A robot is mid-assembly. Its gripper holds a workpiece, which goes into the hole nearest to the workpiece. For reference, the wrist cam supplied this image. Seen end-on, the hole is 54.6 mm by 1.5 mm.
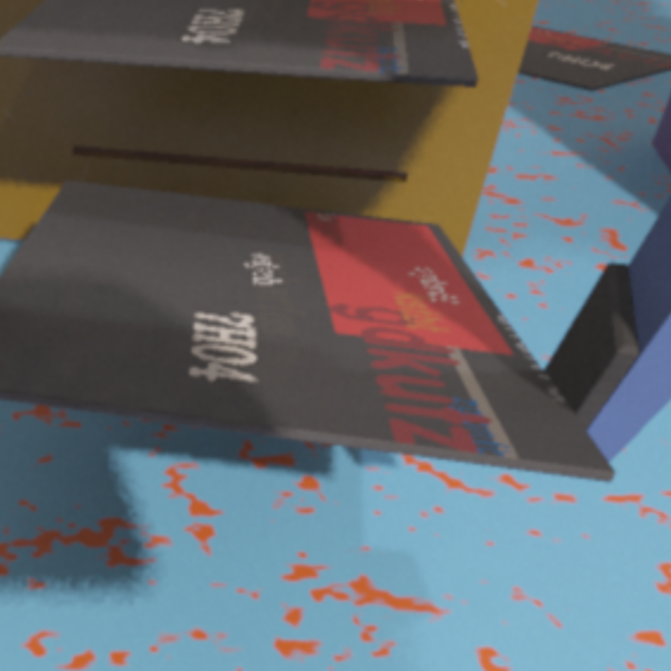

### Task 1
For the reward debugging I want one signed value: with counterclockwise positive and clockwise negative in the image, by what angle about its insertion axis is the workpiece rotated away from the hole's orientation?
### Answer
-3°
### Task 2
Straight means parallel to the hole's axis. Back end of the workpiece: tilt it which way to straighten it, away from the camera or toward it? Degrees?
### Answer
Away from the camera, 7°
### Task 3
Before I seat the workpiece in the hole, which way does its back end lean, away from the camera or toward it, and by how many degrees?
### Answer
Toward the camera, by 7 degrees.
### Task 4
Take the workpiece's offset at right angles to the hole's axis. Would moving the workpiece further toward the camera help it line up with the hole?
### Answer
No
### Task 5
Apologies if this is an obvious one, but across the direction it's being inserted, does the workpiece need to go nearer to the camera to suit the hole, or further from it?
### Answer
further
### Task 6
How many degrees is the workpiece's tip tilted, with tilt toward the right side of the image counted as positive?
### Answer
-3°
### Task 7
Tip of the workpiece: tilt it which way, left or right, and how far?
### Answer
3° to the right
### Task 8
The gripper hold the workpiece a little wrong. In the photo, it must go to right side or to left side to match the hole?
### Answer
Left side
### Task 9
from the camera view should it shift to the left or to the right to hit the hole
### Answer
to the left
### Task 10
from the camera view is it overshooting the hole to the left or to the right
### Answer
to the right
